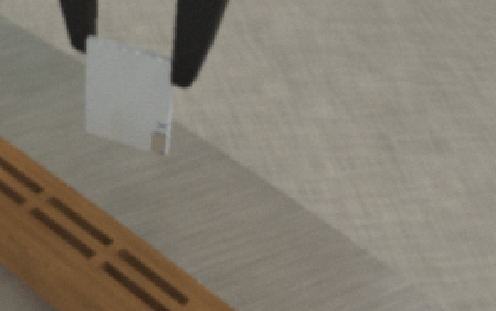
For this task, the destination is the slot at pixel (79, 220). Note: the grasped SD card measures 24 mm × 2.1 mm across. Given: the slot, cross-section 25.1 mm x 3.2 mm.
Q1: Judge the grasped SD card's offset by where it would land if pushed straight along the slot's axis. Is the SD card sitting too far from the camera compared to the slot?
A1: Yes

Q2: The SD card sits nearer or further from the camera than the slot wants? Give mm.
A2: Further, 14 mm.

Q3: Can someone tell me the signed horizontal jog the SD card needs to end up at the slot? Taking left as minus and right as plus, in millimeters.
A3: -13 mm

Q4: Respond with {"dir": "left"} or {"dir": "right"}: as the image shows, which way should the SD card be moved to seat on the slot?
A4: {"dir": "left"}

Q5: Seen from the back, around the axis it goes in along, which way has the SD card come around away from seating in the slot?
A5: Counterclockwise

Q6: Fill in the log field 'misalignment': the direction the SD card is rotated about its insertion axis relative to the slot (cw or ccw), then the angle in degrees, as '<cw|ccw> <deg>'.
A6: ccw 21

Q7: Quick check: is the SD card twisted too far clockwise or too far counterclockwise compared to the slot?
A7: counterclockwise

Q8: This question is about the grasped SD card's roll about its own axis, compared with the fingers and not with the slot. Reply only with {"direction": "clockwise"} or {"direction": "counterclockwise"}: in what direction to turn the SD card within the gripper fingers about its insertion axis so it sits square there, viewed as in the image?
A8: {"direction": "clockwise"}

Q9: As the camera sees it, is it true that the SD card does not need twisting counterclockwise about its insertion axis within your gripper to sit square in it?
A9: Yes
